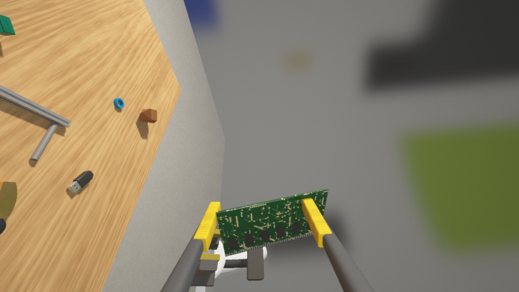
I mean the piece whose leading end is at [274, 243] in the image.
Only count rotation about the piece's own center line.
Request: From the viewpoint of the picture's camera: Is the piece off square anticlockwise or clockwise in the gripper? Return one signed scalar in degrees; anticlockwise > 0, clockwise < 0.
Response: 12
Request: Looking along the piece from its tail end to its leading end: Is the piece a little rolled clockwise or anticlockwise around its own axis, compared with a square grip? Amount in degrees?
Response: anticlockwise, 12°
